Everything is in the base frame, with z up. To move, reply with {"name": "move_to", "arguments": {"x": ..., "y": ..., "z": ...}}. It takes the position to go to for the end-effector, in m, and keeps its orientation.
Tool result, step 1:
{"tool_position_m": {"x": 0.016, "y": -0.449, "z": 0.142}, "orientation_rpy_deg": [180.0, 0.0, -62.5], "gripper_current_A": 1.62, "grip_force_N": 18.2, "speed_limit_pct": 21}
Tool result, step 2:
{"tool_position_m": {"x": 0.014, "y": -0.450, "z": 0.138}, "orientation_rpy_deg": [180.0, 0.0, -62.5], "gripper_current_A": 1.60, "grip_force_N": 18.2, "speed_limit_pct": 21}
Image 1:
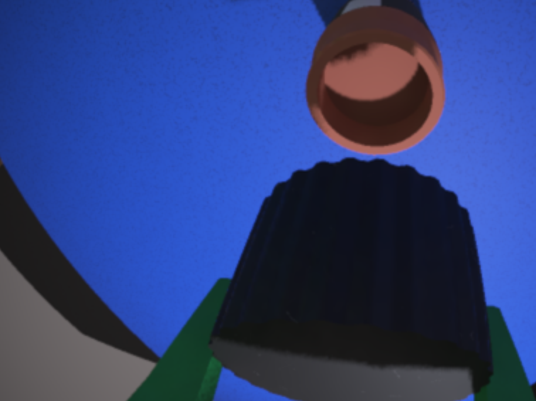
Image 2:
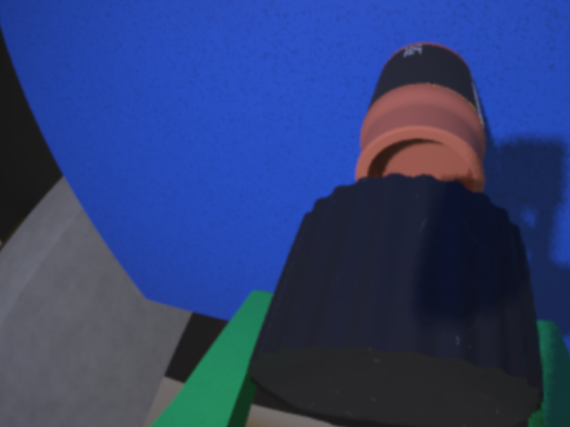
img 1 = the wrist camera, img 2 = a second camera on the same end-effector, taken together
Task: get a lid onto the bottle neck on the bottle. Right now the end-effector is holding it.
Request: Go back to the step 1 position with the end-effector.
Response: {"name": "move_to", "arguments": {"x": 0.016, "y": -0.449, "z": 0.142}}
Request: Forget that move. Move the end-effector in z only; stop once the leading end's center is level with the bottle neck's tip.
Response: {"name": "move_to", "arguments": {"x": 0.014, "y": -0.450, "z": 0.092}}
